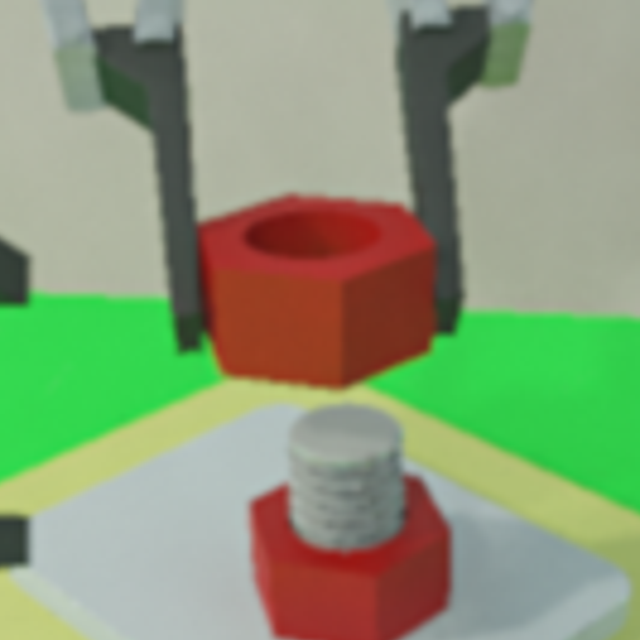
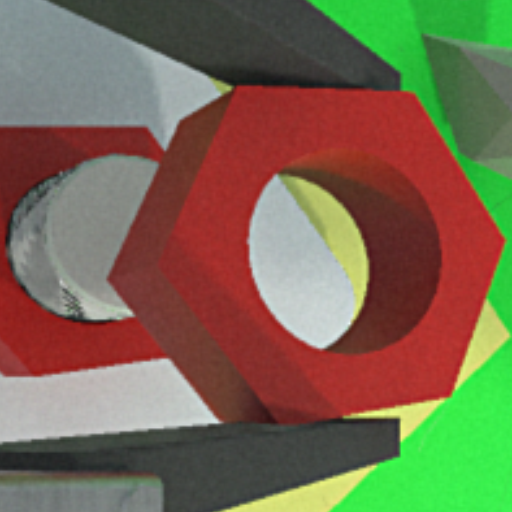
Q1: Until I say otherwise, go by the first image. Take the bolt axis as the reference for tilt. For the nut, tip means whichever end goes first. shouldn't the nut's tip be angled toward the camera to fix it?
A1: no

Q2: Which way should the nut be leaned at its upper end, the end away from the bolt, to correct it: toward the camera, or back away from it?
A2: Toward the camera

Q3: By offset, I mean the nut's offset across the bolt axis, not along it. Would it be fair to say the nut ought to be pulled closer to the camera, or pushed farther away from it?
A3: pushed

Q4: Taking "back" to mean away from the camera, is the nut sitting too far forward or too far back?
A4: too far forward

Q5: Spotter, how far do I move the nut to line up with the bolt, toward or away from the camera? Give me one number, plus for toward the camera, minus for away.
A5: -11.3 mm

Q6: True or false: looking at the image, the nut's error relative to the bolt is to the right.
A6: False

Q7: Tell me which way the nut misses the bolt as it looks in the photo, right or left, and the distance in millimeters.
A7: Left, 5.1 millimeters

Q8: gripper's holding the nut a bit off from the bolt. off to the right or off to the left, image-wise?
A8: to the left
